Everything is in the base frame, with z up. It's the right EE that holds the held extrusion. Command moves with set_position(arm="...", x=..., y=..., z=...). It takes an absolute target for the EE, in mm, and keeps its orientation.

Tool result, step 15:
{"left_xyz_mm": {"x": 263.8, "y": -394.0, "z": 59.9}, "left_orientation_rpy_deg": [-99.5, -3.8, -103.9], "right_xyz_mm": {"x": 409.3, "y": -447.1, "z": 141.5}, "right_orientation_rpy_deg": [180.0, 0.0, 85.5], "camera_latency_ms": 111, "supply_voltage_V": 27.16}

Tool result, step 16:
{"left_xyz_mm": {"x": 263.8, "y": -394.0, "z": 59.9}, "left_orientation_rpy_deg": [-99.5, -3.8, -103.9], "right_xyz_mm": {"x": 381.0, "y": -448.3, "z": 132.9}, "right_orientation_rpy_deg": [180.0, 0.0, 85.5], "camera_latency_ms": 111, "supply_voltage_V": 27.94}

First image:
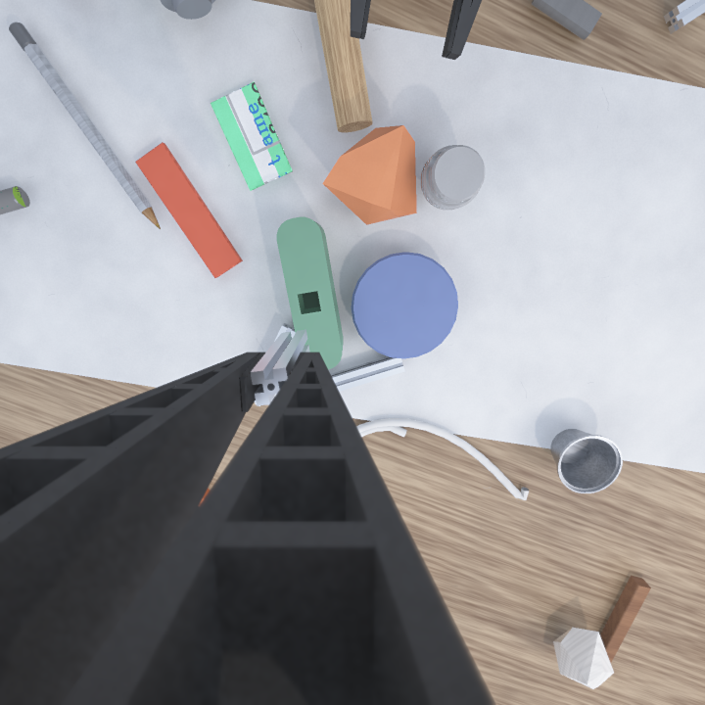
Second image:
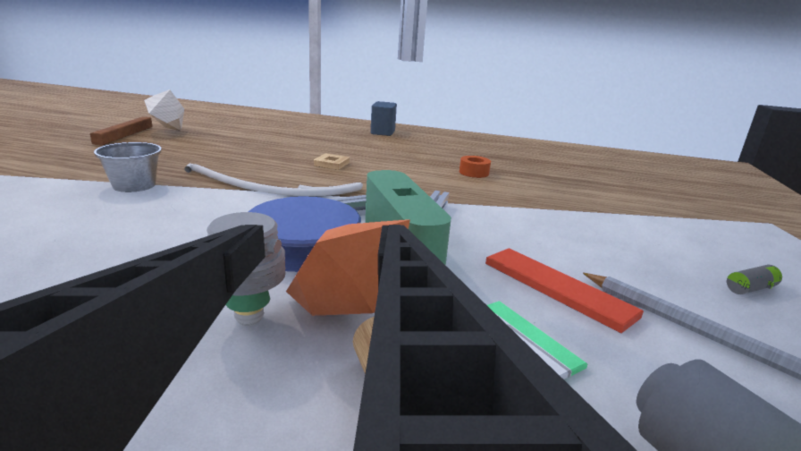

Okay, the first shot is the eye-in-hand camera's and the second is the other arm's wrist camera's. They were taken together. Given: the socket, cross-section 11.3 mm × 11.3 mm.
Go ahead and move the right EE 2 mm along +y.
set_position(arm="right", x=381.0, y=-446.3, z=132.9)
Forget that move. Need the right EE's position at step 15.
{"x": 409.3, "y": -447.1, "z": 141.5}
